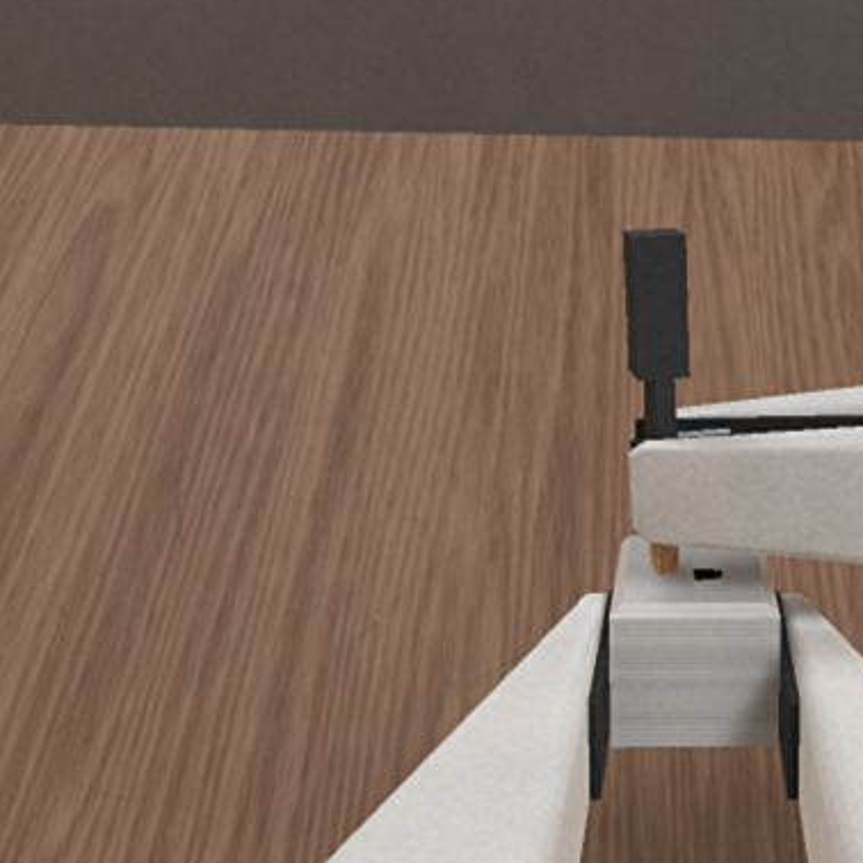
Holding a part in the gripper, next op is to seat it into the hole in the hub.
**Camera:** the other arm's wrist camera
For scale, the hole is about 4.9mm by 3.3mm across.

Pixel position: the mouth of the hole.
(708,574)
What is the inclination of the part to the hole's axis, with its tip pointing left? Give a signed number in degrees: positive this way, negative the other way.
-1.5
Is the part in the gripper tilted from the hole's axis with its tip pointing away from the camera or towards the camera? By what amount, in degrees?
4.6 degrees away
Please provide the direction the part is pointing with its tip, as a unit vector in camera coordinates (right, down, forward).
[0.03, 0.95, 0.30]
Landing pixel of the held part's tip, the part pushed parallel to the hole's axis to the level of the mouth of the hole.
(665,575)
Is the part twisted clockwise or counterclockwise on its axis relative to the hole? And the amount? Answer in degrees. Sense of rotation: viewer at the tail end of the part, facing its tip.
Can't tell exactly from this view: probably between 5.0 degrees clockwise and 23.0 degrees counterclockwise. A closer look or another angle would help.
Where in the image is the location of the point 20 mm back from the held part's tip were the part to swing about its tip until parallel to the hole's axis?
(664,393)
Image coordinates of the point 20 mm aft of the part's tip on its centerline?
(659,396)
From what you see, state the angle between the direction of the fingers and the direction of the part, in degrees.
90.0
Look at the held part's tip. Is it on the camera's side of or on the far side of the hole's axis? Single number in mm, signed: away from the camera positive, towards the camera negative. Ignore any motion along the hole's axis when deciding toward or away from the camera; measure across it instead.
-0.4
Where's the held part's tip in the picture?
(665,567)
